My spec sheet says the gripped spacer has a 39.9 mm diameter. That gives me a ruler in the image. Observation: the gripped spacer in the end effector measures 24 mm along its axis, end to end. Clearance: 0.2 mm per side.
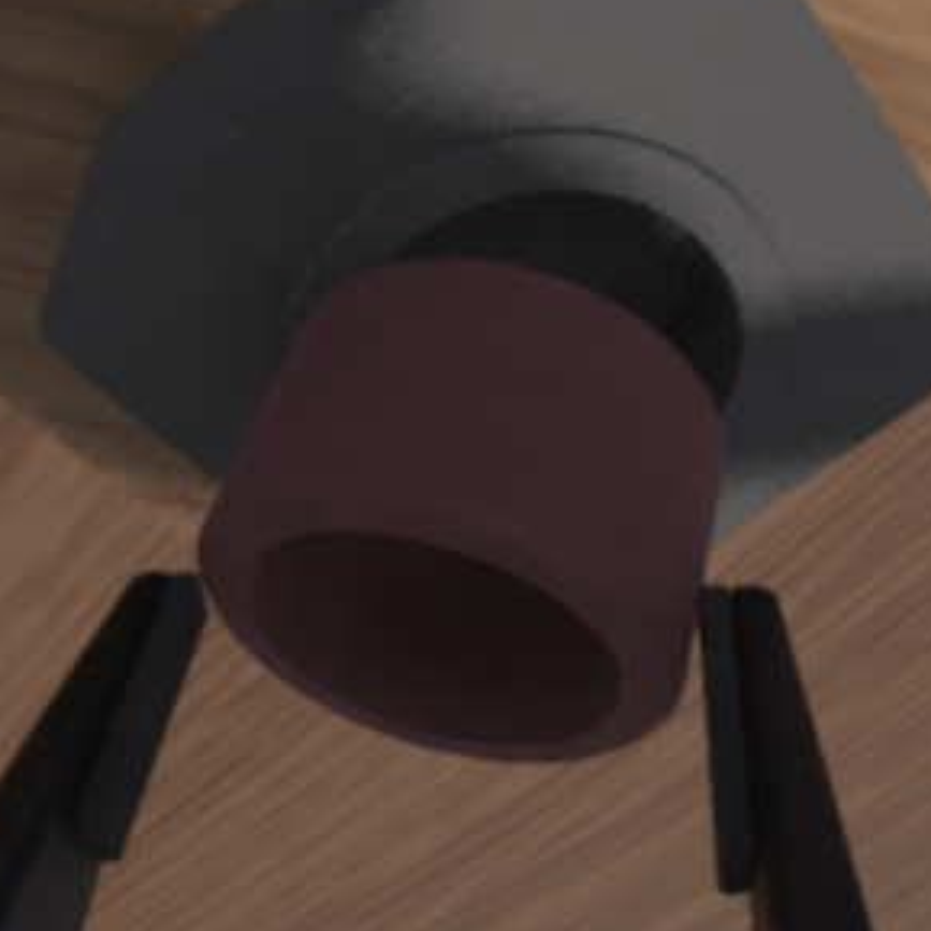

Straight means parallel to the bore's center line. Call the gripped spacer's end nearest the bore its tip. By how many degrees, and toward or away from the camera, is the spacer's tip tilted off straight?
6 degrees, toward the camera.

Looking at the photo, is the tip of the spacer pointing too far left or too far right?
It's pointing too far right.

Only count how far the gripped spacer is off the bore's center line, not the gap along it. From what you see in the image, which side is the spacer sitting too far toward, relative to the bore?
The left

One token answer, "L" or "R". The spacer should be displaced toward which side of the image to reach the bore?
R

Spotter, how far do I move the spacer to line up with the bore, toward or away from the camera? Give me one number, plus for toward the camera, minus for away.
-3 mm

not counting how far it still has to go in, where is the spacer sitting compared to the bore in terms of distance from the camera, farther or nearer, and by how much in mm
nearer, 3 mm

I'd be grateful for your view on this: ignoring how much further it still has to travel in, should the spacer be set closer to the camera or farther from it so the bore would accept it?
farther
